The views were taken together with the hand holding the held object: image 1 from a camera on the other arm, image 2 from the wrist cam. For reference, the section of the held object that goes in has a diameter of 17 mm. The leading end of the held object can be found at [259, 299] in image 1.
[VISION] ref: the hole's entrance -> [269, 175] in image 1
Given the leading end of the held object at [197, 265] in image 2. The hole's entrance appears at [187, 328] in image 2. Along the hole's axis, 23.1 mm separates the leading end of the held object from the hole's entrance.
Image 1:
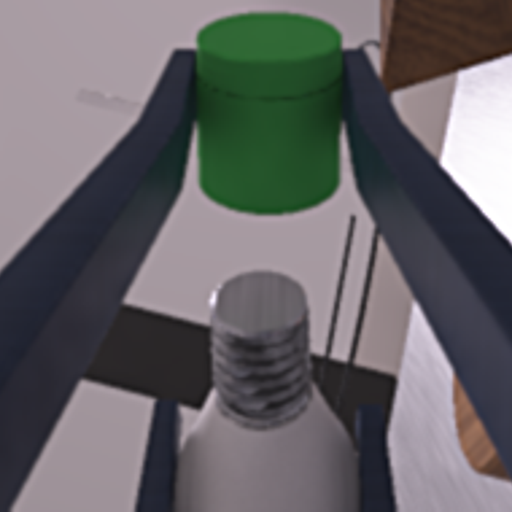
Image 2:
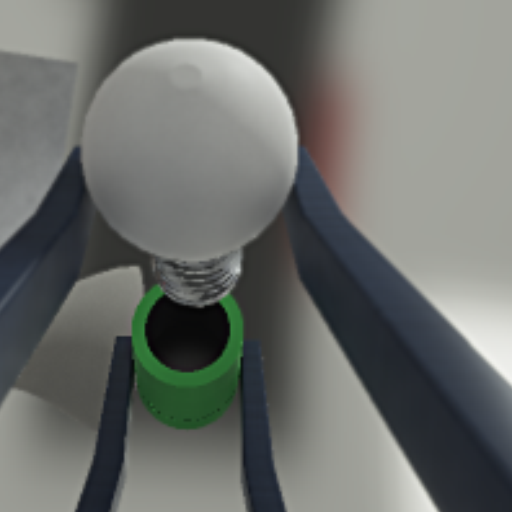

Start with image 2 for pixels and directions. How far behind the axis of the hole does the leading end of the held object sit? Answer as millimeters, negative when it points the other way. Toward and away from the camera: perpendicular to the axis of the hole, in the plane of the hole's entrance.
1.6

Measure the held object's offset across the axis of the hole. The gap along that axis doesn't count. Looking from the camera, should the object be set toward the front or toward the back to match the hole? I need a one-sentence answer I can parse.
It should be set toward the front.

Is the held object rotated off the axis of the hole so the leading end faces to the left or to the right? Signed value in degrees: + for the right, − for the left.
2.3

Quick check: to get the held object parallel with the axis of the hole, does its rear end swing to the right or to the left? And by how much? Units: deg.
Right, 2.3°

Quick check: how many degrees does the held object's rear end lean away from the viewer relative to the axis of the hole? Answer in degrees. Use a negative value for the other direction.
0.0
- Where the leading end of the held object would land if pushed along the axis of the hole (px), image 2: [195, 320]
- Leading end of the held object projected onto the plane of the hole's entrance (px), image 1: [258, 170]
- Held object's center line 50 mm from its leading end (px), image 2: [186, 94]
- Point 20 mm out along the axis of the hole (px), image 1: [269, 288]
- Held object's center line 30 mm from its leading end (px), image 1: [266, 457]
